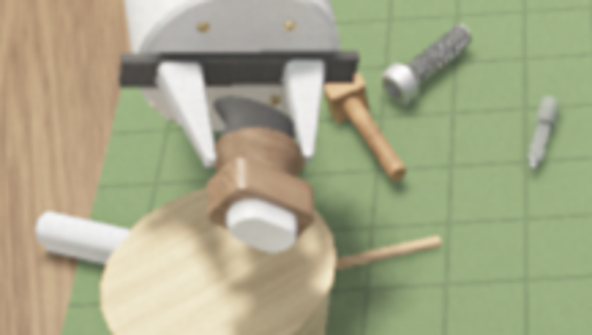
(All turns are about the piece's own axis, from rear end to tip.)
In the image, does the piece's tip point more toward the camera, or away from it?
toward
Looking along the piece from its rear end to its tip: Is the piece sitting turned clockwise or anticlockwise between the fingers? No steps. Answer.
anticlockwise
